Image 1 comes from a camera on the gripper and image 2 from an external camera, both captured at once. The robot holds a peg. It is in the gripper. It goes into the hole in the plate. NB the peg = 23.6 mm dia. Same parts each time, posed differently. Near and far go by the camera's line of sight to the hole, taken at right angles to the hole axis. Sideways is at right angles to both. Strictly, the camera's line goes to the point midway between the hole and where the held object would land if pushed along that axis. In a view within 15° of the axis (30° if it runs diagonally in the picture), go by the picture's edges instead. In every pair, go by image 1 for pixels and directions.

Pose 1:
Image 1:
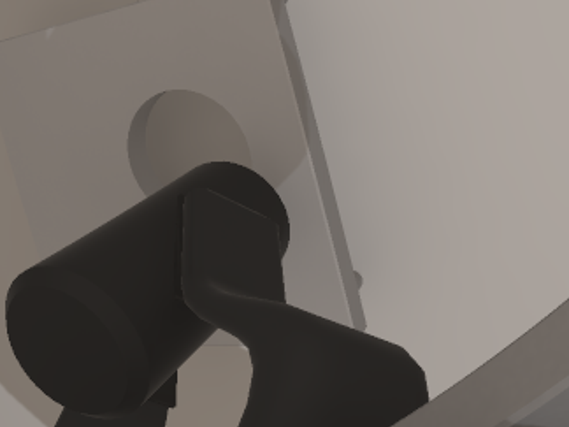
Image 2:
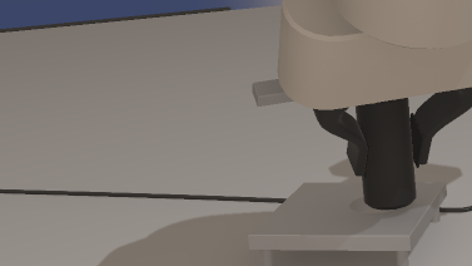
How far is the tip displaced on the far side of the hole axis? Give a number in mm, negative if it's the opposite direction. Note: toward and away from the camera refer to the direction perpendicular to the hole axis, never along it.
-3

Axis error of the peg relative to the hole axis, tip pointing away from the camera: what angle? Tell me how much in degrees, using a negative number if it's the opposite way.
0
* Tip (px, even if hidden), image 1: [233, 218]

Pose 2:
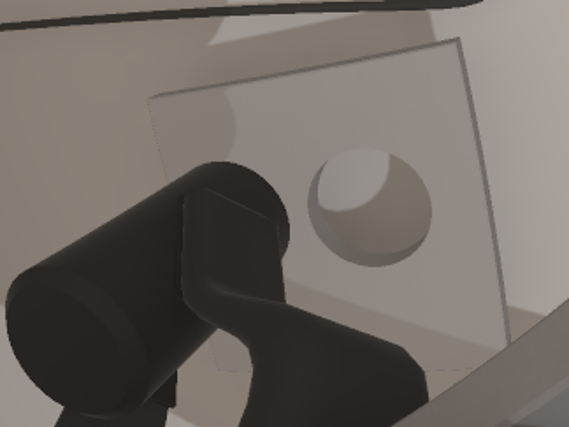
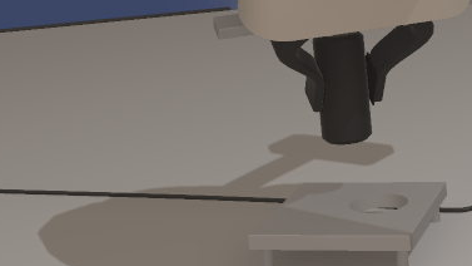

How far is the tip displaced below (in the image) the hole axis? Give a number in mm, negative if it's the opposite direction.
-6

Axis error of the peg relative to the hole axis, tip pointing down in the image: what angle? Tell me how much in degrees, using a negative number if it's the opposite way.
0
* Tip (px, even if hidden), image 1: [233, 218]
